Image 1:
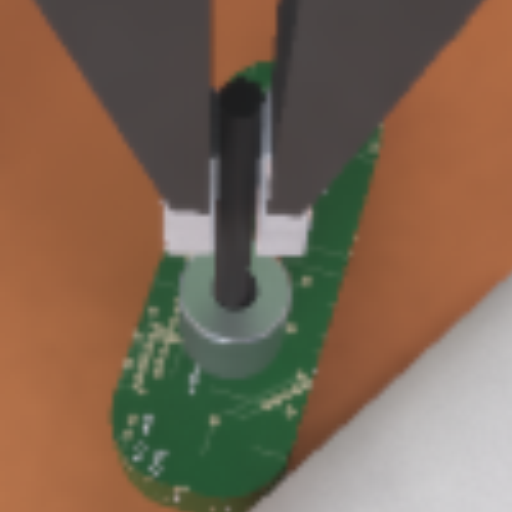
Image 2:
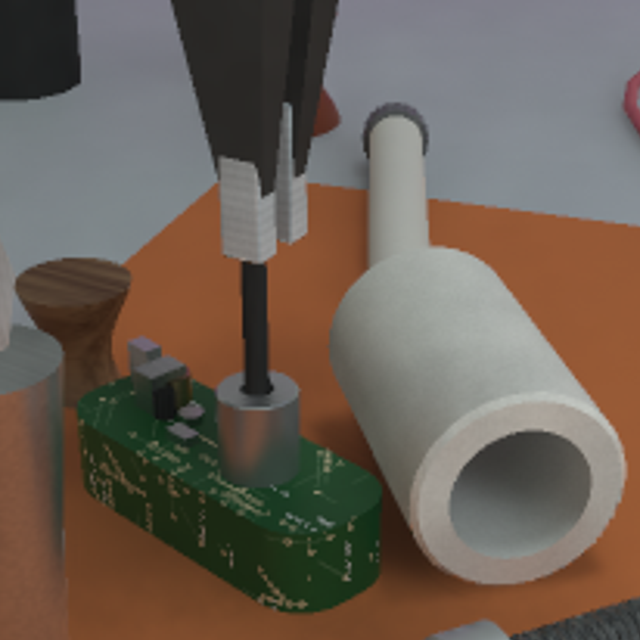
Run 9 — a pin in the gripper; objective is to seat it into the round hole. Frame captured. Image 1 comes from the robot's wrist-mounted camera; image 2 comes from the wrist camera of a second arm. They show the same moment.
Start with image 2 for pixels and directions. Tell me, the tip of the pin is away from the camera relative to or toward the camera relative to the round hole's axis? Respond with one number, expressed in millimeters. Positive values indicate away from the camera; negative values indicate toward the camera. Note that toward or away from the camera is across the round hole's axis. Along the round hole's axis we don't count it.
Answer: -0.7

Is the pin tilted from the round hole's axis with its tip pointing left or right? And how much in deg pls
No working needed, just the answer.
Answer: 0°
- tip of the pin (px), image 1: (230, 291)
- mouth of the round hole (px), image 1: (235, 289)
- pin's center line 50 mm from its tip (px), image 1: (241, 105)
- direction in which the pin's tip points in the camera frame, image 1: [0.00, 0.32, 0.95]
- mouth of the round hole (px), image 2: (257, 388)
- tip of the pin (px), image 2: (257, 389)
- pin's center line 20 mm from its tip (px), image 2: (254, 284)
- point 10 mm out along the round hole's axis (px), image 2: (255, 336)
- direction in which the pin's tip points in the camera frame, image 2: [0.00, 0.86, 0.51]
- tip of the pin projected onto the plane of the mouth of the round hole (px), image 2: (257, 390)
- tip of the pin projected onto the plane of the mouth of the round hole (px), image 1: (230, 291)
